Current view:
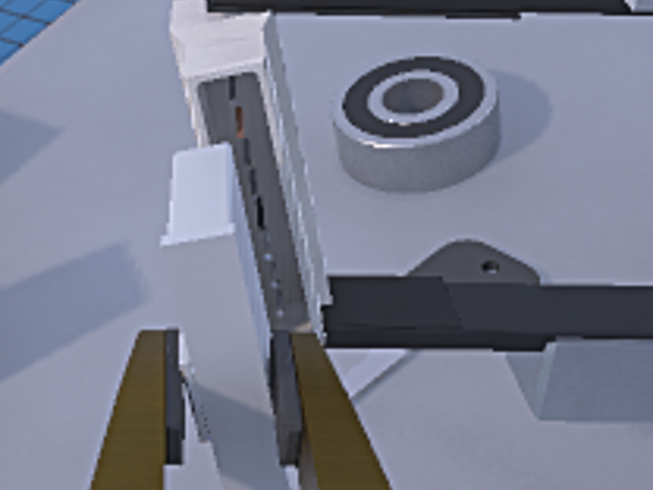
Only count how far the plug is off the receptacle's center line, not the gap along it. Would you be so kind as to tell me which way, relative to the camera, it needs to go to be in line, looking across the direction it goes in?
Toward the camera

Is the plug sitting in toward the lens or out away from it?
out

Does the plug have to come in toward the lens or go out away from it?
in

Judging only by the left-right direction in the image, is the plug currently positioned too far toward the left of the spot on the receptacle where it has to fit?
Yes

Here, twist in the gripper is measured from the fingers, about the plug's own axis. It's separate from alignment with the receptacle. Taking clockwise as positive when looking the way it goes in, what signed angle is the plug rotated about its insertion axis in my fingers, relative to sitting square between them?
-14°

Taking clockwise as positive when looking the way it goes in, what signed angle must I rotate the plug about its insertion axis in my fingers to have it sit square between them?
14°

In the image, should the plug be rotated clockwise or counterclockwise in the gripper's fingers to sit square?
clockwise
